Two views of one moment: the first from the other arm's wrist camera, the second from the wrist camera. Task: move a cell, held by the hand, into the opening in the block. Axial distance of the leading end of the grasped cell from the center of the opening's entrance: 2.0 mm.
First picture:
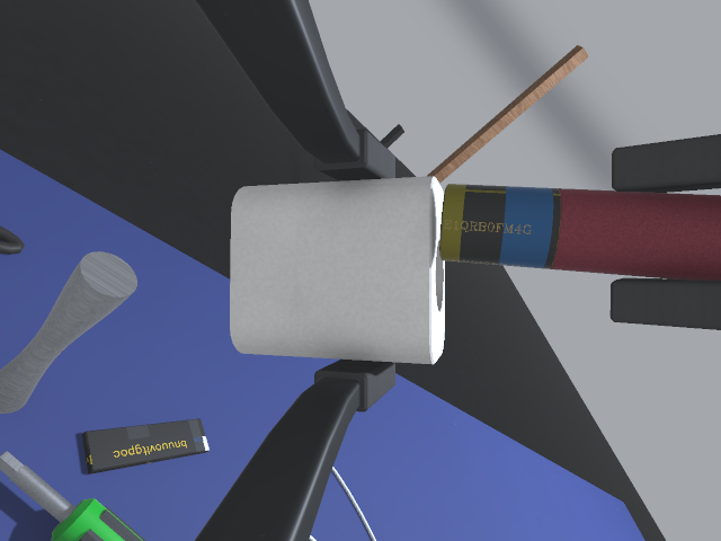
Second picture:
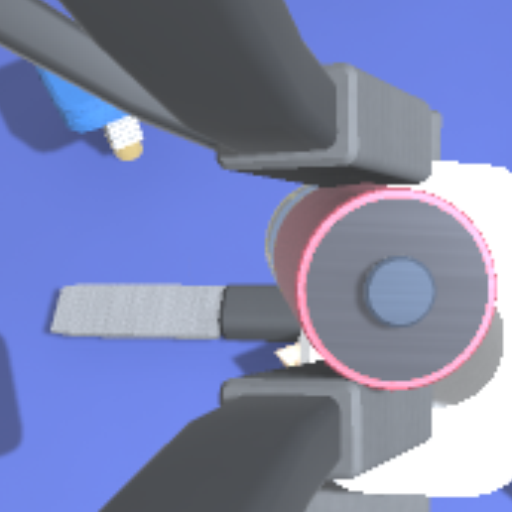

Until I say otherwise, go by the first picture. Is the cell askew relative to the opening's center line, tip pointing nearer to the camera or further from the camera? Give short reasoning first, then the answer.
If it were straight, the cell would be seen about 84° from end-on
It's seen about 86° from end-on
Its rear end leans 86 - 84 = 2° further from the camera, so its tip points nearer to the camera
Answer: nearer
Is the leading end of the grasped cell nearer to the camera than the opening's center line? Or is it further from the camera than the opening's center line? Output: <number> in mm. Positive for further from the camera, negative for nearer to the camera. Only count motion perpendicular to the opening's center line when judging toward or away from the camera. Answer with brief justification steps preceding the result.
Tip at [443, 222], opening at [439, 275]
Gap along the axis ≈ 2.0 mm
Pushed straight in, it lands at [432, 222]
Its miss has a component of 7.0 px nearer to the camera
Scale that way ≈ 0.58 px/mm
Offset = 7.0 / 0.58 = 12.1 mm
Answer: -12.1
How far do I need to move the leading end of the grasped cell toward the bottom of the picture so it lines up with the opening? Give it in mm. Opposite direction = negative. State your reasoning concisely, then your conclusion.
Tip at [443, 222], opening at [439, 275]
Gap along the axis ≈ 2.0 mm
Pushed straight in, it lands at [432, 222]
Its miss has a component of 53.0 px toward the top of the picture
Scale that way ≈ 4.97 px/mm
Offset = 53.0 / 4.97 = 10.7 mm
Answer: 10.7
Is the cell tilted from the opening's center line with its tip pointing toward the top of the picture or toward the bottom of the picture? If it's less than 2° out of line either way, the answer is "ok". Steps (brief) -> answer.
Tip at [443, 222]
30 mm back along its center line: [619, 233]
If it were straight, that would be at [622, 217]
The difference has a component of 15.3 px toward the bottom of the picture
At about 5.87 px/mm, that's 15.3 / 5.87 = 2.6 mm
Its rear end leans asin(2.6 / 30) = 5° that way, so its tip points toward the top of the picture
Answer: up
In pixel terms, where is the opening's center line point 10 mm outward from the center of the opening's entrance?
[488, 276]
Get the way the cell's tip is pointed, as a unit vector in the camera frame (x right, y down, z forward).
[-0.97, -0.09, 0.23]
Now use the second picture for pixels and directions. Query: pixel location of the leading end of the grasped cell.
[330, 245]
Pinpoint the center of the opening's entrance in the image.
[437, 339]
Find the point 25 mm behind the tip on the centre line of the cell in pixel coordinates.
[356, 262]
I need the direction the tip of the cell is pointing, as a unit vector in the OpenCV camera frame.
[-0.12, -0.13, 0.99]
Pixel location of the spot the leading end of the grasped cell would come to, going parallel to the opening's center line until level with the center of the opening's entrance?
[329, 245]
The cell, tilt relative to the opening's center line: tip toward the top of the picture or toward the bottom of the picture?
up
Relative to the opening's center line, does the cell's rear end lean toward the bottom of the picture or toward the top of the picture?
down
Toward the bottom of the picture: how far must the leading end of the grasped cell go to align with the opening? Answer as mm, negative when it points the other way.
10.5
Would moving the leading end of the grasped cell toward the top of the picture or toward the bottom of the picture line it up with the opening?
down
